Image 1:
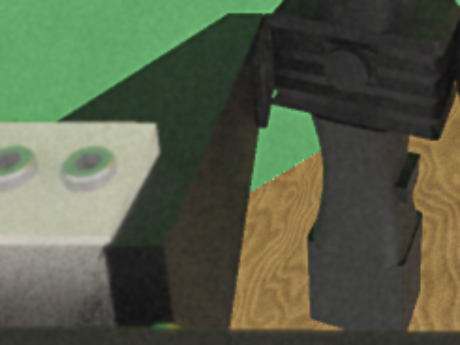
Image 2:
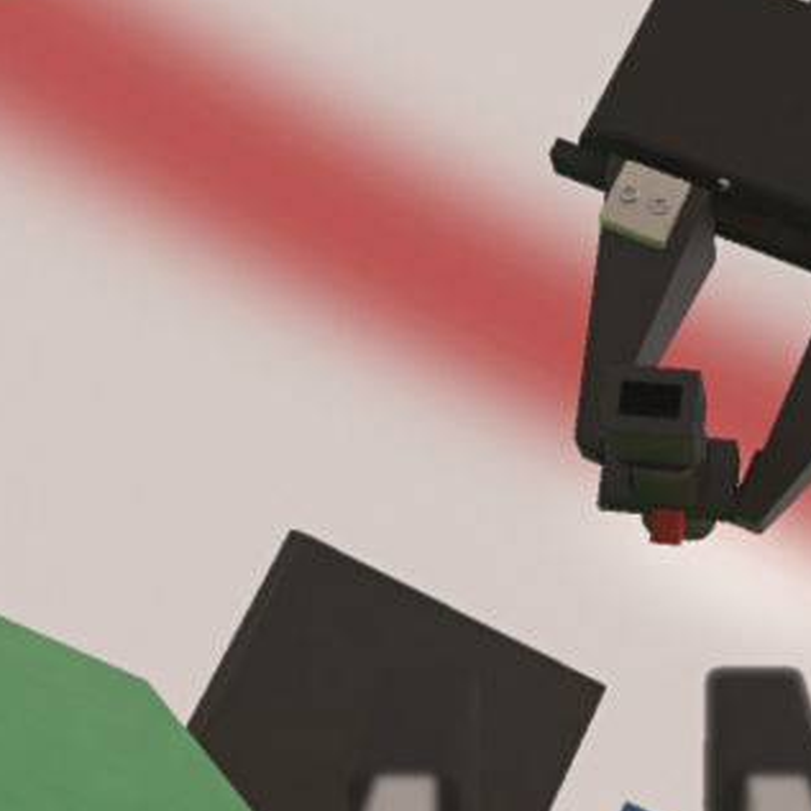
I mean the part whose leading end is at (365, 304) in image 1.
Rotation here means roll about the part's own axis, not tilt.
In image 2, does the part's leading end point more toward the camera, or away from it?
Toward
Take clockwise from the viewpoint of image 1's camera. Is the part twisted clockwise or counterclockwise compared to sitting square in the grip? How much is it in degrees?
Clockwise, 19°
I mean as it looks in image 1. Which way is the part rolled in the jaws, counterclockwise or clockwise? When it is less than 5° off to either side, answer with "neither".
Clockwise
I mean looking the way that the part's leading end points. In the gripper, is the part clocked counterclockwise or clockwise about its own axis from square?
Clockwise
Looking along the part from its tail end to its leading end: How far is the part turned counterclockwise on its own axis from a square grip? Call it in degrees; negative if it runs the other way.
-19
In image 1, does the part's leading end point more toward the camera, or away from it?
Away
